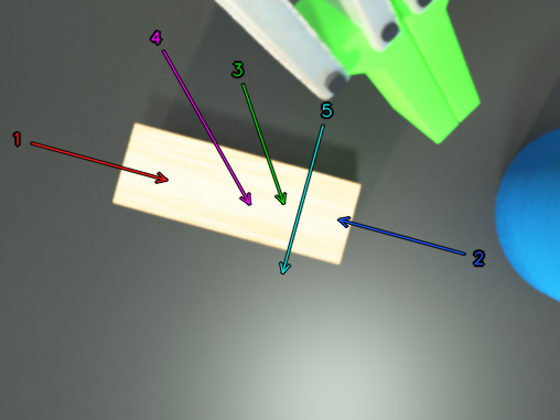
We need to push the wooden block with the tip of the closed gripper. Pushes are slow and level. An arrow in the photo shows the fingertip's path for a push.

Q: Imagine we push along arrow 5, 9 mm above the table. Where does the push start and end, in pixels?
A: From [322, 125] to [282, 272]

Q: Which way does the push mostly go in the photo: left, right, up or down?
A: down

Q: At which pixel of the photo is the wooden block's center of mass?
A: [243, 193]

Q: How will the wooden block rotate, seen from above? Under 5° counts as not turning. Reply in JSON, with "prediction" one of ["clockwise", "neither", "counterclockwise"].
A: {"prediction": "clockwise"}
